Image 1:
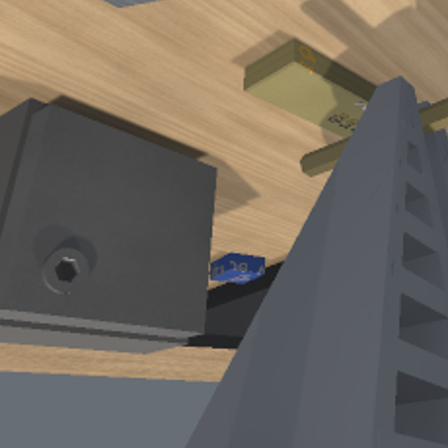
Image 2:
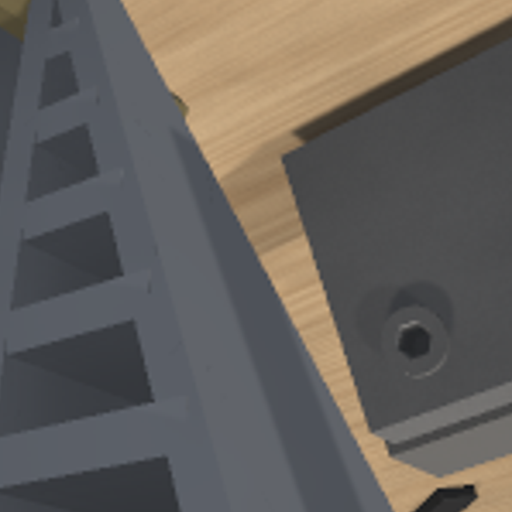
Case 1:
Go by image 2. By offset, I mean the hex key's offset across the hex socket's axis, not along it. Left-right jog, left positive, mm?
4 mm

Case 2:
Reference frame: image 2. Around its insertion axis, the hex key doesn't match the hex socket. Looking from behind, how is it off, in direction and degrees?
Clockwise by 8.6°

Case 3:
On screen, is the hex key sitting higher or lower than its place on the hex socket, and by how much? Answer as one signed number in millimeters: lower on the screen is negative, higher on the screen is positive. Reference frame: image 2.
+7 mm
